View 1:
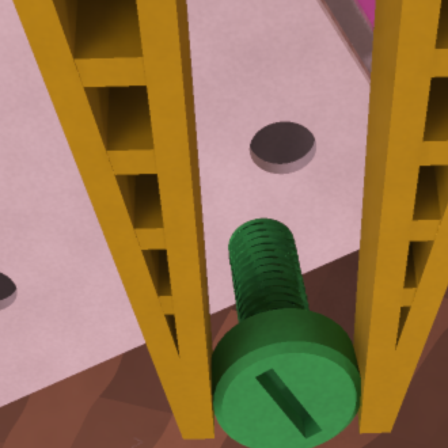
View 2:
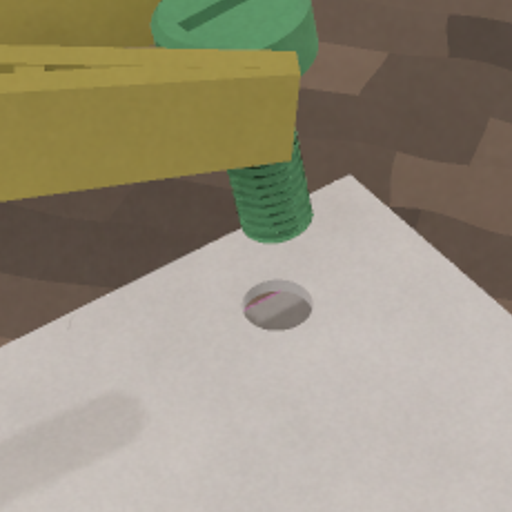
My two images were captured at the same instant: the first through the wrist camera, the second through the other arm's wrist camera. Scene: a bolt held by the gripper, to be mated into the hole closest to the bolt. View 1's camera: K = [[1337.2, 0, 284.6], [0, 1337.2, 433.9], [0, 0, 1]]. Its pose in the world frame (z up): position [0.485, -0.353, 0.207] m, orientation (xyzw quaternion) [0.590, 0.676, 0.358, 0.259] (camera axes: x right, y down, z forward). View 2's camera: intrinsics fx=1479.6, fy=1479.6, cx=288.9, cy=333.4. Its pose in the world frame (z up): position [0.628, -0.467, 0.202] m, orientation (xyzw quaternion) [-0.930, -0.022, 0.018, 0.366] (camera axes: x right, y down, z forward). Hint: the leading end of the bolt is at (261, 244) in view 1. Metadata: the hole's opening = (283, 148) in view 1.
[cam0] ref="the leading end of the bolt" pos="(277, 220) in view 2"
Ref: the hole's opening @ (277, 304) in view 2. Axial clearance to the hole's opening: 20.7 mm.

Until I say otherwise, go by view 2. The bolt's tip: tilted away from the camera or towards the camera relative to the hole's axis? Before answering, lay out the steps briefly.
If it were straight, the bolt would be seen about 47° from end-on
It's seen about 50° from end-on
Its tail end leans 50 - 47 = 3° away from the camera, so its tip points towards the camera
Final answer: Towards
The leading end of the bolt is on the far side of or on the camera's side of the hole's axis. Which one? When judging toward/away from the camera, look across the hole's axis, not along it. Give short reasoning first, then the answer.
View 2: tip at (277, 220), hole at (277, 304)
View 1: tip at (261, 244), hole at (283, 148)
Let g be the gap along the axis, d the offset away from view 2's camera, and s the offset to the right in view 2
s ≈ 0.4 mm
In view 2 it looks 11.1 mm out along the axis: 0.7 g + 0.72 d = 11.1
In view 1 it looks -4.6 mm across the axis (right is positive): 0.99 d - 0.17 s = -4.6
Solving: g = 20.6 mm, d = -4.6 mm
Final answer: Camera's side
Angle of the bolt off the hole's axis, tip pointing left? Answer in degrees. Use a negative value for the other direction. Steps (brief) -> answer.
Tip at (277, 220)
30 mm back along its center line: (234, 30)
If it were straight, that would be at (271, 32)
The difference has a component of 36.5 px left
At about 8.49 px/mm, that's 36.5 / 8.49 = 4.3 mm
Its tail end leans asin(4.3 / 30) = 8° that way, so its tip points right
Final answer: -8
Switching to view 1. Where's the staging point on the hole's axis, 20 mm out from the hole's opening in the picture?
(292, 239)
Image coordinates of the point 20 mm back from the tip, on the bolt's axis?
(277, 334)
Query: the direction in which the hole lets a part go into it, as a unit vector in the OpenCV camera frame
[-0.07, -0.79, 0.61]
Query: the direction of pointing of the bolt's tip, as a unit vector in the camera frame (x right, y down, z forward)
[-0.12, -0.69, 0.71]
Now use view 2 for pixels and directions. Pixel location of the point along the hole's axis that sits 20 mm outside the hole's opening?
(273, 201)
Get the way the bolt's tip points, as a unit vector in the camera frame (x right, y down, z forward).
[0.16, 0.69, 0.70]
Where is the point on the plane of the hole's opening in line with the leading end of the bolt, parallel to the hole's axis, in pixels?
(280, 327)
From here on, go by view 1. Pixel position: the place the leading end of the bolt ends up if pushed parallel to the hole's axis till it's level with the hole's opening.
(253, 149)
